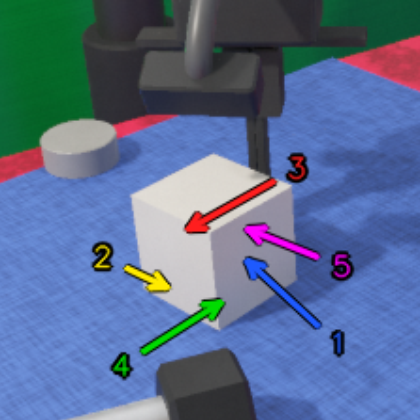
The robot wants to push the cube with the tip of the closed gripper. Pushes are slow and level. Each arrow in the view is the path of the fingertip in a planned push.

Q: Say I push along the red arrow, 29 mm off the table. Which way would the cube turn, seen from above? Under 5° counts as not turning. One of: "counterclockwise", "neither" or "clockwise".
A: counterclockwise
